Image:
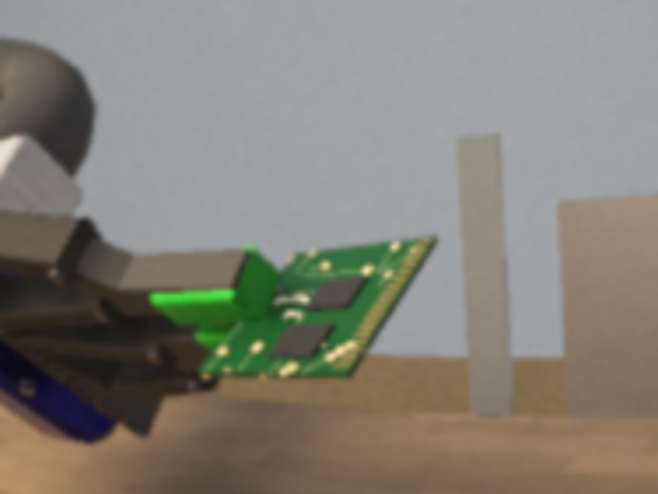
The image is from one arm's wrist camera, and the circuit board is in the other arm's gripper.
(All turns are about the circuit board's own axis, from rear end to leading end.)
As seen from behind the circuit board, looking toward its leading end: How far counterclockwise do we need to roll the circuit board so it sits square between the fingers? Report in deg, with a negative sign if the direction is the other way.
-17

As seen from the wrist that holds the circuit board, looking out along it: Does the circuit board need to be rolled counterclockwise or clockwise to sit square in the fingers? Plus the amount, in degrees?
Clockwise, 17 deg

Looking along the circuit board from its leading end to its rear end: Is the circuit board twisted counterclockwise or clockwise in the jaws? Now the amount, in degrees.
Clockwise, 17 deg

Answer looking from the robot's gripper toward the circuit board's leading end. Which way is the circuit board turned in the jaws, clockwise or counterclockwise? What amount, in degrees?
Counterclockwise, 17 deg
